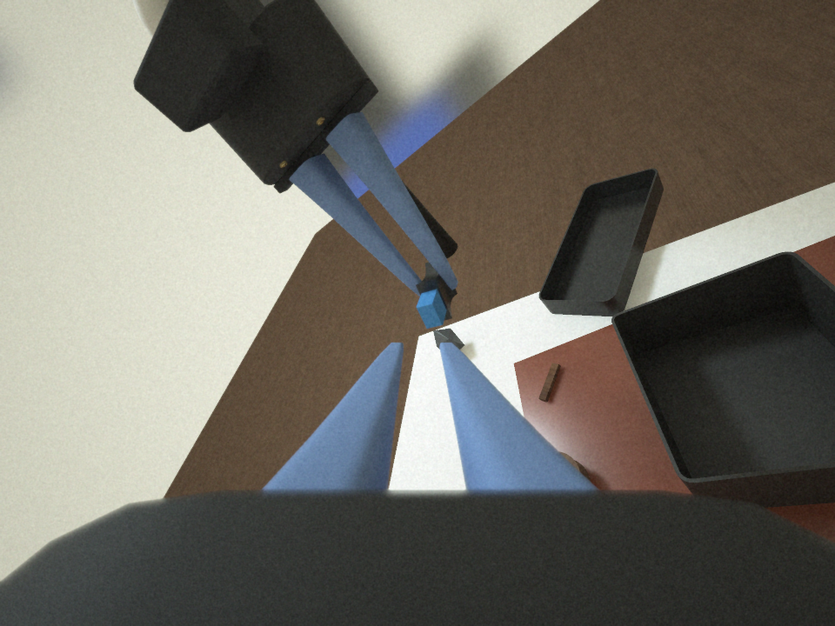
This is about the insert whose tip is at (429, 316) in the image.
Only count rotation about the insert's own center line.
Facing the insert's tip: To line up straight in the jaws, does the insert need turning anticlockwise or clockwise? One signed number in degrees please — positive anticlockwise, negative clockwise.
15

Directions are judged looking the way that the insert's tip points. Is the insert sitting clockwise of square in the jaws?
no

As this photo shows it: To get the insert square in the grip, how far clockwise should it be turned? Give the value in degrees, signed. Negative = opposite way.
-15

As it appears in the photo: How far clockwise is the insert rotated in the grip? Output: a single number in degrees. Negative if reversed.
15
